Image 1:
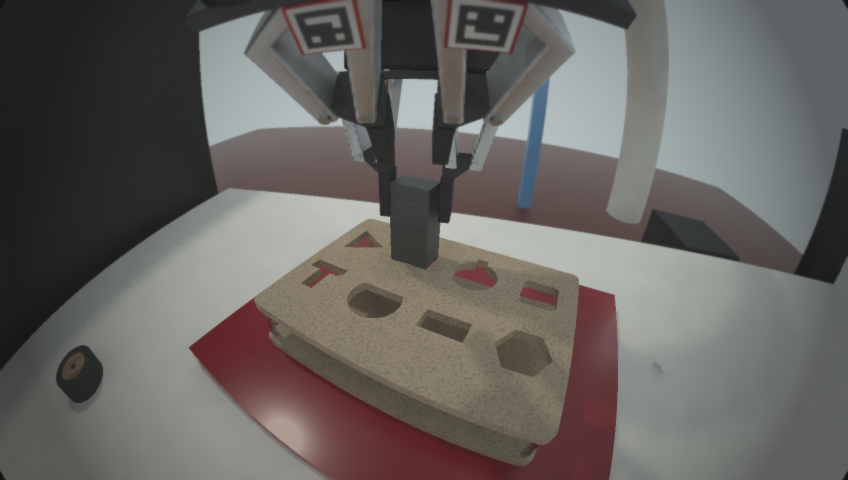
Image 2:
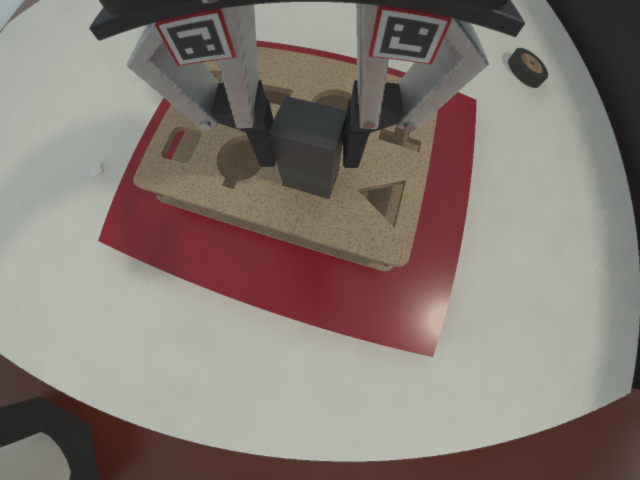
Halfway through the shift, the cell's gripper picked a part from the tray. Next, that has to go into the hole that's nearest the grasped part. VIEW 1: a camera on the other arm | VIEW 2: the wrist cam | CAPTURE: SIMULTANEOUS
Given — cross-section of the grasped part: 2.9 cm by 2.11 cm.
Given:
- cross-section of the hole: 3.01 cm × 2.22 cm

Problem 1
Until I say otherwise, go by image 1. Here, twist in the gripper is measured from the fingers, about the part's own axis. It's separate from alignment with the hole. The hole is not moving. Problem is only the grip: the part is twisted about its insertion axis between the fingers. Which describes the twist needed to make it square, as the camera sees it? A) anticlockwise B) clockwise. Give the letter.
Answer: A
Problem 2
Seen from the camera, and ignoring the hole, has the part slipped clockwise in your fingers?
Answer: Yes
